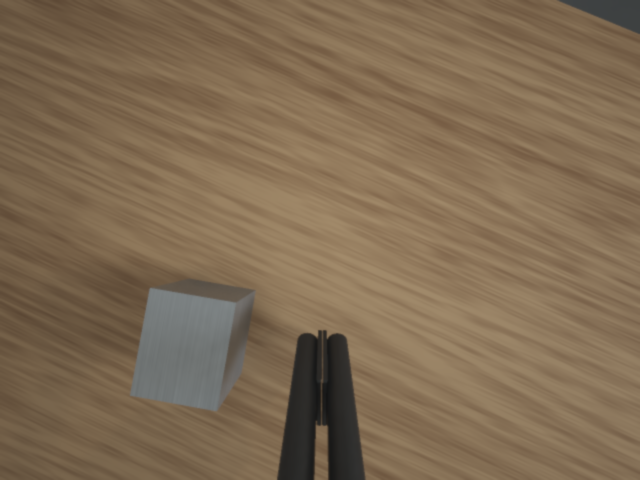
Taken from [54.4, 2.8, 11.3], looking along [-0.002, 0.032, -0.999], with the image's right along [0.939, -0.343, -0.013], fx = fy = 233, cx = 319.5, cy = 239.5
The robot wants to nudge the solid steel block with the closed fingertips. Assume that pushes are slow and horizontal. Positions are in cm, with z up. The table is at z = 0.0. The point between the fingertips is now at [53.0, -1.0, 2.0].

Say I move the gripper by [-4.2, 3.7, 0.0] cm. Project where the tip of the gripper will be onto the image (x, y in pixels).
[190, 296]

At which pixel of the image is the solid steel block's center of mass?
[201, 335]

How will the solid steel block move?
It slides, and turns counterclockwise by about 45° (seen from above).
